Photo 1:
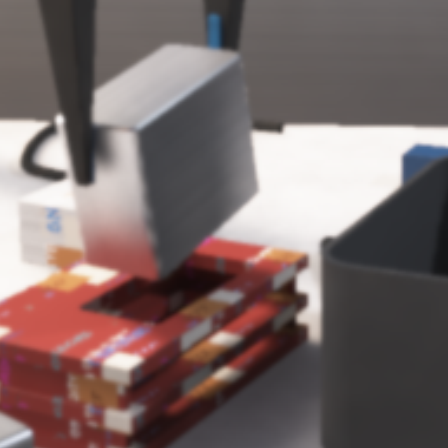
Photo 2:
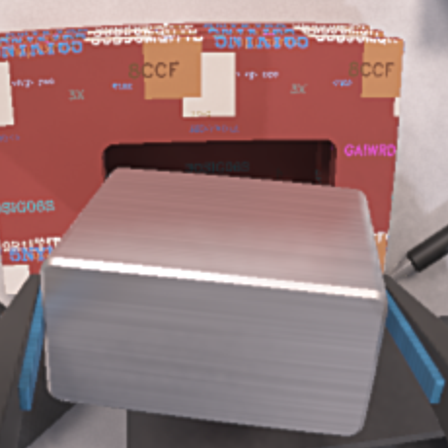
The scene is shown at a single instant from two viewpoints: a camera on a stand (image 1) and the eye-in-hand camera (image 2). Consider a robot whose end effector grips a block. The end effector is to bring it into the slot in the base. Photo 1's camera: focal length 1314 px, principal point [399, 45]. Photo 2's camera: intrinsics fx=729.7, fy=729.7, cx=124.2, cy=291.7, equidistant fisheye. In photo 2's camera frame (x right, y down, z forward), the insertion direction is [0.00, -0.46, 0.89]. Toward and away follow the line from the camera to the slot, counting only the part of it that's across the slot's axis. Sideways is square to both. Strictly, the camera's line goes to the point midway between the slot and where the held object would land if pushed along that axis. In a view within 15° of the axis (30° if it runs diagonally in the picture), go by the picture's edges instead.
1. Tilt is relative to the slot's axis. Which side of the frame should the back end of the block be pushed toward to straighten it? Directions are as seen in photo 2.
Right
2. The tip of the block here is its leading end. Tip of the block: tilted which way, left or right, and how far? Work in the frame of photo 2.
12° to the right
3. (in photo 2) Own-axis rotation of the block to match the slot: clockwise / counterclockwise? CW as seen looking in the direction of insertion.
Counterclockwise
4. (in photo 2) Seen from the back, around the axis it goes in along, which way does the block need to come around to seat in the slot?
Counterclockwise
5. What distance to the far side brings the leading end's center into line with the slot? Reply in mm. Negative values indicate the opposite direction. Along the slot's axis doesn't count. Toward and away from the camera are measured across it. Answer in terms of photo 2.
-2.5
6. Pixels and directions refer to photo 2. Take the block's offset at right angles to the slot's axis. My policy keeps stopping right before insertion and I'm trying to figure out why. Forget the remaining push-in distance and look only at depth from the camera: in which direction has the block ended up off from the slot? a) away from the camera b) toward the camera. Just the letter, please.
a
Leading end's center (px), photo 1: [176, 227]
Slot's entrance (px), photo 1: [170, 285]
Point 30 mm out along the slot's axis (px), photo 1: [168, 197]
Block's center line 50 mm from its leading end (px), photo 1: [152, 88]
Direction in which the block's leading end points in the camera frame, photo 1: [0.09, 0.92, 0.38]
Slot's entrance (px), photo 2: [221, 198]
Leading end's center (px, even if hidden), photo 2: [233, 237]
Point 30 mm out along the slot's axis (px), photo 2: [237, 244]
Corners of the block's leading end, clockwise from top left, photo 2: [114, 170], [363, 192], [347, 303], [114, 278]
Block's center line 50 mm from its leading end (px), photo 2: [207, 348]
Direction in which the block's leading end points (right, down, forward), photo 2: [0.22, -0.46, 0.86]
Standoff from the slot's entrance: 19.9 mm
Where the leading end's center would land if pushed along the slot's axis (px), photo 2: [223, 207]
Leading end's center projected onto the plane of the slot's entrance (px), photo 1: [178, 285]
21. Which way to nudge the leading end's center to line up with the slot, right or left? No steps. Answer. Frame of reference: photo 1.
Left
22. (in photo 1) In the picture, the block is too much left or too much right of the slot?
Too much right
